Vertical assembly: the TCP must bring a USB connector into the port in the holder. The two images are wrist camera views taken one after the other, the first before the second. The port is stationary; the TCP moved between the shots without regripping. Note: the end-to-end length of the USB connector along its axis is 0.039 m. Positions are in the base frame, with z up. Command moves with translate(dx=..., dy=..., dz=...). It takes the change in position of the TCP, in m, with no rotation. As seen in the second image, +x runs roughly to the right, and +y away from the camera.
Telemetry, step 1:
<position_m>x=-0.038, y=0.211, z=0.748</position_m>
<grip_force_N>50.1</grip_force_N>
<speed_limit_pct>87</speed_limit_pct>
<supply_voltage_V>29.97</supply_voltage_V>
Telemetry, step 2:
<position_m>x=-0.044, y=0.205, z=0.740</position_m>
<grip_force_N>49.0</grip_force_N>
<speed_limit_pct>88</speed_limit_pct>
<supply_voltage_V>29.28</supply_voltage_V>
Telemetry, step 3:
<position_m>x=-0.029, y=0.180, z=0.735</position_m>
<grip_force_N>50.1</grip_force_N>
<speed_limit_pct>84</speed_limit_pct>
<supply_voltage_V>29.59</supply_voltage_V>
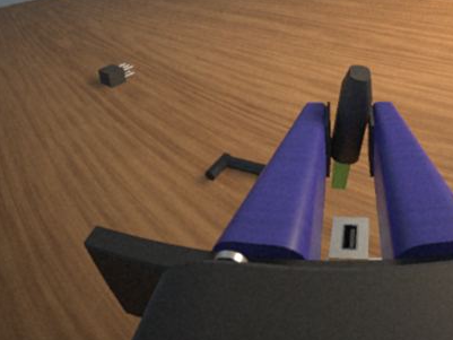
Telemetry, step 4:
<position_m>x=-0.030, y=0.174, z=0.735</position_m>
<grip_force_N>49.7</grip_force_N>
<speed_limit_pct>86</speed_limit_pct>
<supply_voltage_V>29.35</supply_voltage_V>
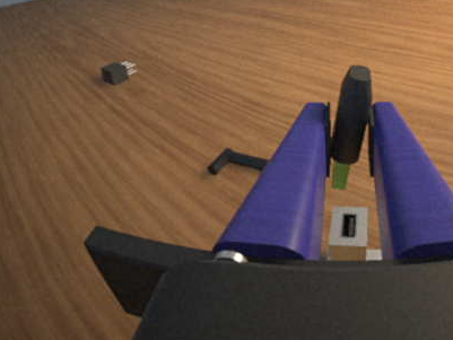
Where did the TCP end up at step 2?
x=-0.044, y=0.205, z=0.740

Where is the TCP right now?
x=-0.030, y=0.174, z=0.735

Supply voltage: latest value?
29.35 V
